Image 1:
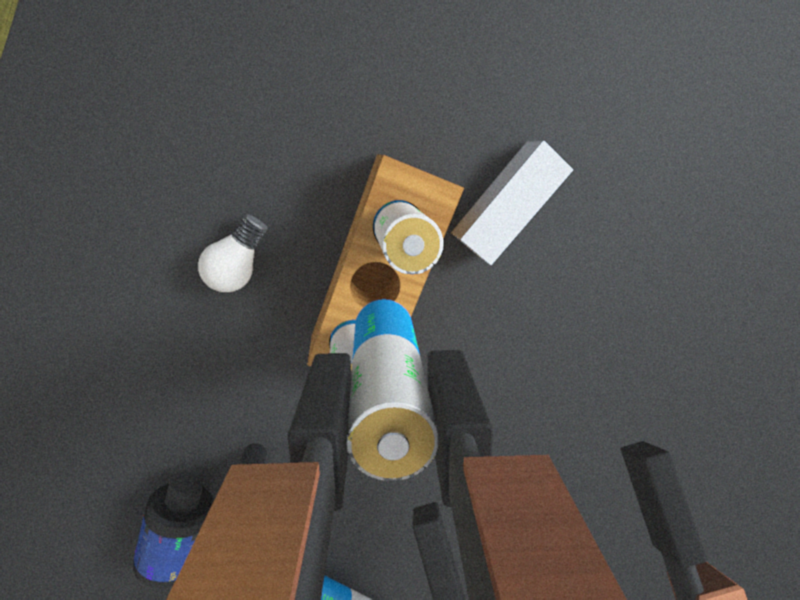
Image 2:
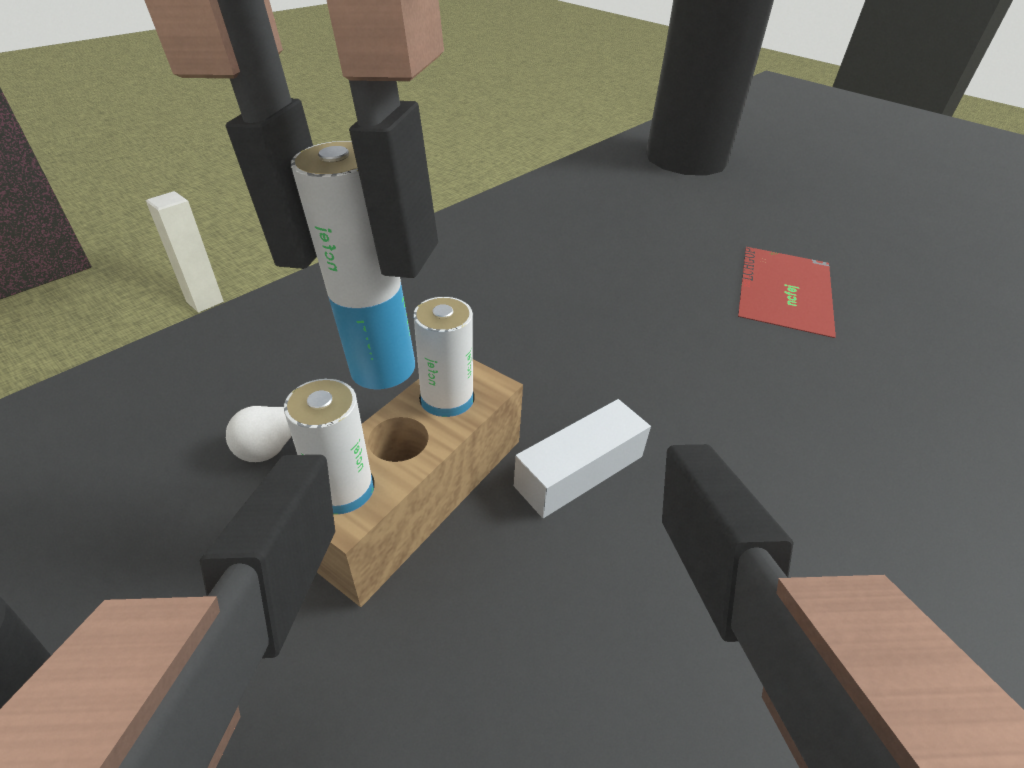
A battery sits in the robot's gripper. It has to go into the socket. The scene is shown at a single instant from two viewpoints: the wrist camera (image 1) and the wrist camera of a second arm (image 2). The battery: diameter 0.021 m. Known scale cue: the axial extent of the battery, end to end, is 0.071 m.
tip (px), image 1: (383,326)
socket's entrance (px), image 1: (375,286)
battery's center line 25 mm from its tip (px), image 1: (385,356)
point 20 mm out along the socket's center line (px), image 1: (379,300)
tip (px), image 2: (383,367)
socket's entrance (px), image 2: (398,438)
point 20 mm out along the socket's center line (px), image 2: (393,400)
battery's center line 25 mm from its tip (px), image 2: (368,305)
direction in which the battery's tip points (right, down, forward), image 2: [0.02, 0.72, 0.69]
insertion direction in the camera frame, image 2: [-0.04, 0.73, 0.68]
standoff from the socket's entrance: 39 mm
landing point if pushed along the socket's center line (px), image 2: (394,446)
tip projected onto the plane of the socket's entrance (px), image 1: (375,295)

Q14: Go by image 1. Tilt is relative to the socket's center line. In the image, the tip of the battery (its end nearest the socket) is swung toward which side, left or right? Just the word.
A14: right

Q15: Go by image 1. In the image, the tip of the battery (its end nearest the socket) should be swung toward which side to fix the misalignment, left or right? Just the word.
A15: left

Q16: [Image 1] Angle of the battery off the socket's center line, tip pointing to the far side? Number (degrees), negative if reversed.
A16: -1

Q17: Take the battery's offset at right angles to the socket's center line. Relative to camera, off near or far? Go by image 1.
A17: Far

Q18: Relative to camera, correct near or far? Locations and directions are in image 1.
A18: Near
